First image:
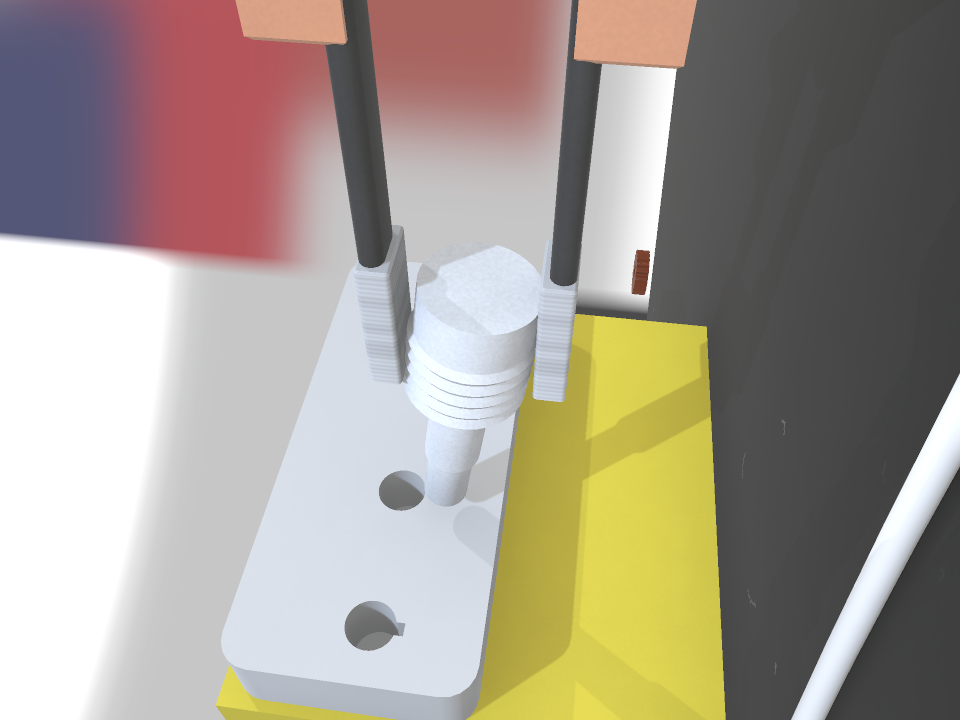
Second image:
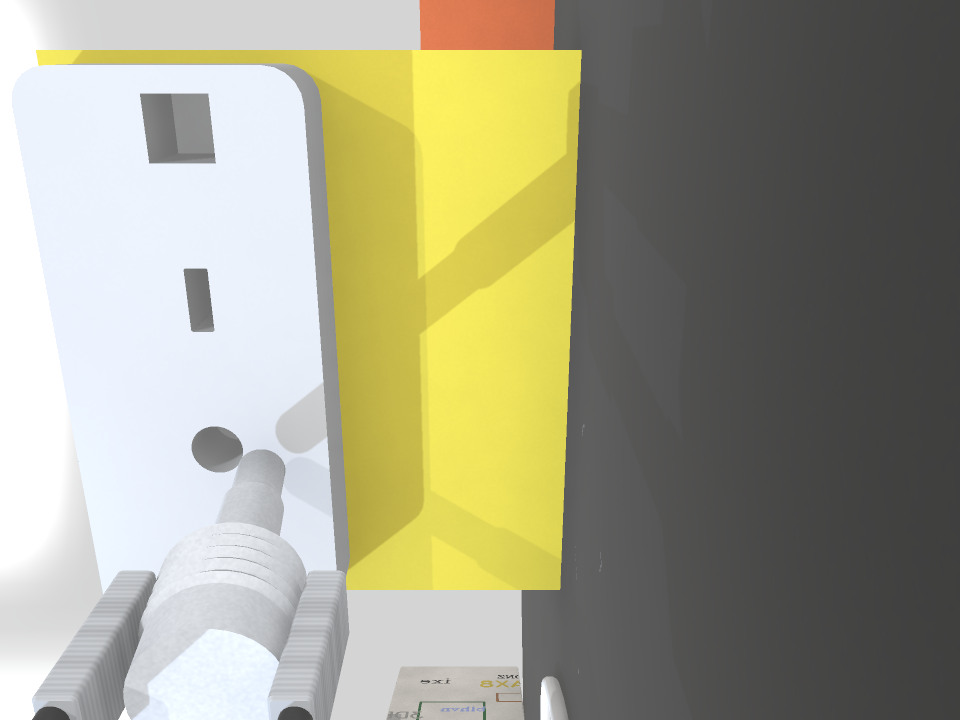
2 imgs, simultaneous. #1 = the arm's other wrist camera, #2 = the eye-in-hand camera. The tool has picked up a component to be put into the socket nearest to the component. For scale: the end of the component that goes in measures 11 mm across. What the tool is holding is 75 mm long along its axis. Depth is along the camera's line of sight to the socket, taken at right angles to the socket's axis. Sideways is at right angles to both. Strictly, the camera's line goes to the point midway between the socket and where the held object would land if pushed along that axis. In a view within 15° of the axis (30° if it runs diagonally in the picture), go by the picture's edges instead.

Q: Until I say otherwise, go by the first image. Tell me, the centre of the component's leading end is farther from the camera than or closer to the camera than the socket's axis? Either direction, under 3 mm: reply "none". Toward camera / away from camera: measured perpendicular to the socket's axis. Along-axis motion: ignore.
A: closer
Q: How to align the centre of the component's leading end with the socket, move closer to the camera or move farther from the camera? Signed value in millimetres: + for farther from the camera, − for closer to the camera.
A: 5.1
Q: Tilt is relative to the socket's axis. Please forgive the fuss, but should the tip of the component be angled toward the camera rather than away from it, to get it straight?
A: Yes
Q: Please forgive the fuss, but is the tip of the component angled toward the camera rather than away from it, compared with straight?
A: No
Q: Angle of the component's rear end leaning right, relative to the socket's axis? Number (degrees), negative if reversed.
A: 7
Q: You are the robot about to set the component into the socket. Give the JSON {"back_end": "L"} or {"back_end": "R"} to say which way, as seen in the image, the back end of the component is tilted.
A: {"back_end": "R"}
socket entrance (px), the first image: (402, 490)
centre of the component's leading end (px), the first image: (445, 488)
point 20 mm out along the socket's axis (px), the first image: (396, 447)
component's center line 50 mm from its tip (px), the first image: (466, 367)
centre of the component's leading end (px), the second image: (261, 469)
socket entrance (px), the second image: (217, 449)
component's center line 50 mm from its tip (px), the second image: (231, 597)
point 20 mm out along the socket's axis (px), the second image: (190, 490)
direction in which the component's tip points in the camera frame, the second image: [-0.13, -0.35, 0.93]
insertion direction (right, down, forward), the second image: [0.00, -0.35, 0.94]
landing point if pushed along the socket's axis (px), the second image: (268, 456)
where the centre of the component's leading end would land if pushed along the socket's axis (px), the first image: (446, 501)
